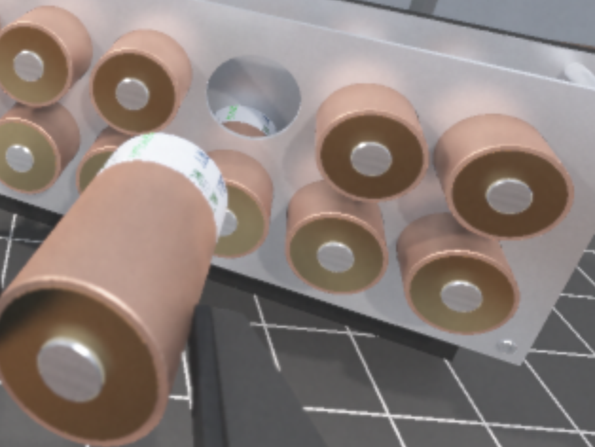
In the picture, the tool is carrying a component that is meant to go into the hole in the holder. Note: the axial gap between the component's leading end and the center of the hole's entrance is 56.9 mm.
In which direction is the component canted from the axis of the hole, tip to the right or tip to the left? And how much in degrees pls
2 degrees right
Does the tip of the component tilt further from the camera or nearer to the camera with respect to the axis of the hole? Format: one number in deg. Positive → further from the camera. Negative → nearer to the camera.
+4
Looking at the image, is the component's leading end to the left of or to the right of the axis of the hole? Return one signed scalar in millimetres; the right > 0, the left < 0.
-12.8
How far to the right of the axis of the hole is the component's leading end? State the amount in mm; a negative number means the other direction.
-12.8
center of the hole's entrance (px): [252, 98]
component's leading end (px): [164, 191]
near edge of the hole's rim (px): [266, 57]
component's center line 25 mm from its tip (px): [128, 259]
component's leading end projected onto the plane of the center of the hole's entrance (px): [207, 87]
